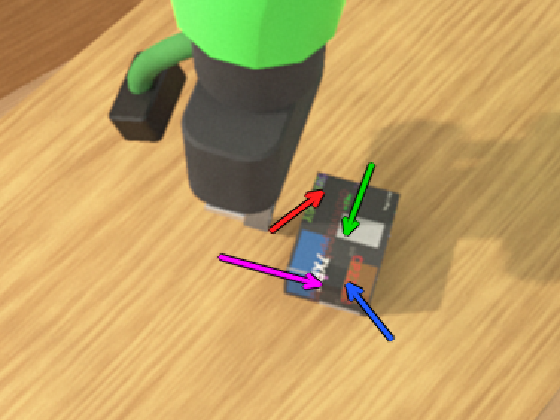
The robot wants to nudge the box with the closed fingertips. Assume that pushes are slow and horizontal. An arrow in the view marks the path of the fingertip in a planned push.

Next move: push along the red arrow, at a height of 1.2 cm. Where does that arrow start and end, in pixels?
From (271, 230) to (320, 192)

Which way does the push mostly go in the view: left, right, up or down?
right

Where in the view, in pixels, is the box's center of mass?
(342, 243)

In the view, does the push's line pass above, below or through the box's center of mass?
Above it

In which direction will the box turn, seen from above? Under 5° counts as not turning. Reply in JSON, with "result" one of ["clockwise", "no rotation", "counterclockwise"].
{"result": "clockwise"}
